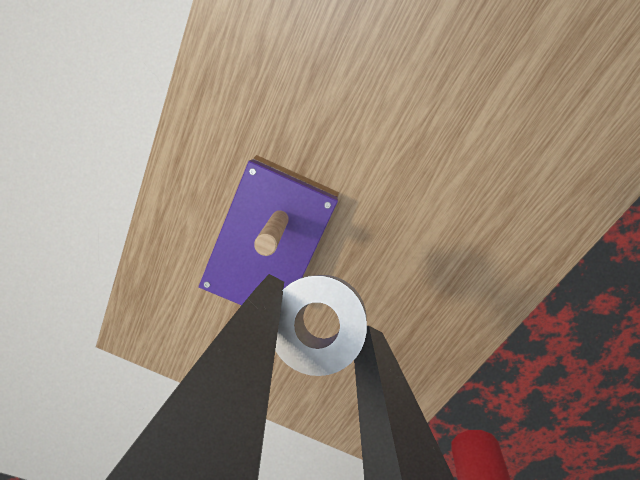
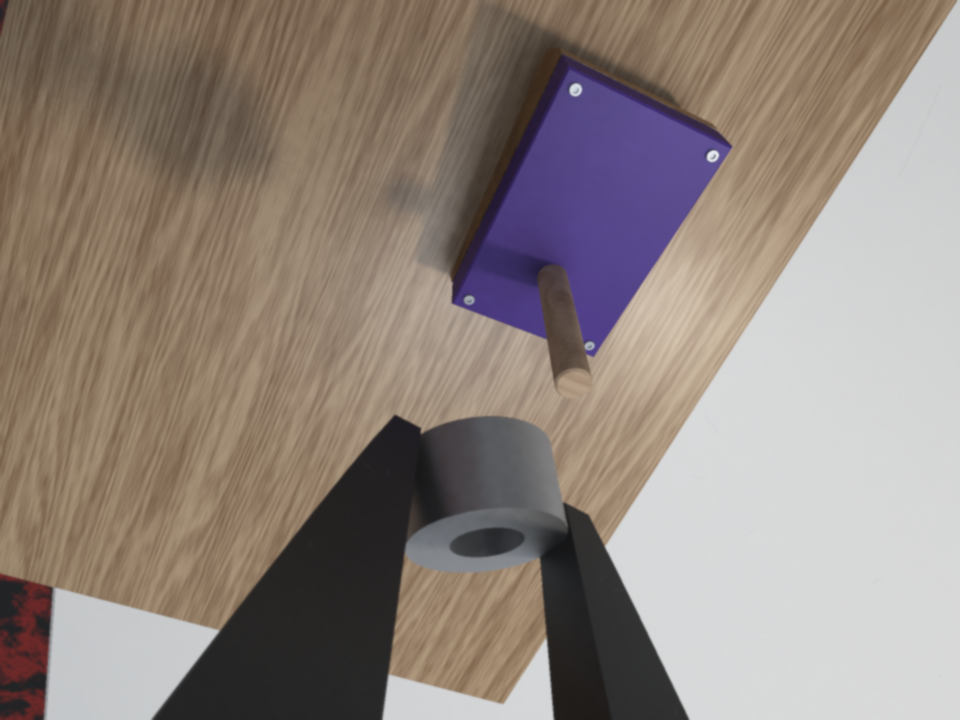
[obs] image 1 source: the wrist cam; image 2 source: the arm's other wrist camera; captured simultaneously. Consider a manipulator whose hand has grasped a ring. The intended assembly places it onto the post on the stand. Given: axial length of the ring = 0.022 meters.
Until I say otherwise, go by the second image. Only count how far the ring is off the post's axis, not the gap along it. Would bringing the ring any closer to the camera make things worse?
Yes
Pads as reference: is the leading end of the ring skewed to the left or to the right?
Left
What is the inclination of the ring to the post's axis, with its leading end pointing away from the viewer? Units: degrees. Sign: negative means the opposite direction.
-19
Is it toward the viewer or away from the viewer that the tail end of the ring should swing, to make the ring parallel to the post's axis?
Toward
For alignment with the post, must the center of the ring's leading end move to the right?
Yes
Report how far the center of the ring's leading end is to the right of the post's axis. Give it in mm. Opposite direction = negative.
-28
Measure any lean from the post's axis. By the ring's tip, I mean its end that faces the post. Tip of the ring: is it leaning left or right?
Left.
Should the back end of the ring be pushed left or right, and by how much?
Left, 4°
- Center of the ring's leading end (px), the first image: (323, 318)
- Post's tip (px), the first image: (265, 245)
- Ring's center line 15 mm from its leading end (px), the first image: (319, 322)
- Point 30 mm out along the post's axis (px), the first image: (255, 262)
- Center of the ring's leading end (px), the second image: (476, 455)
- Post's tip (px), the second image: (573, 385)
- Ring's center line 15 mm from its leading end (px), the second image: (483, 514)
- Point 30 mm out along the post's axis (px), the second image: (587, 450)
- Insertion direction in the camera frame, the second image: [-0.01, -0.58, 0.82]
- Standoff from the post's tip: 50 mm
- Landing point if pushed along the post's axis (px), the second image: (475, 339)
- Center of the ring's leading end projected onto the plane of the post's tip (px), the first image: (323, 277)
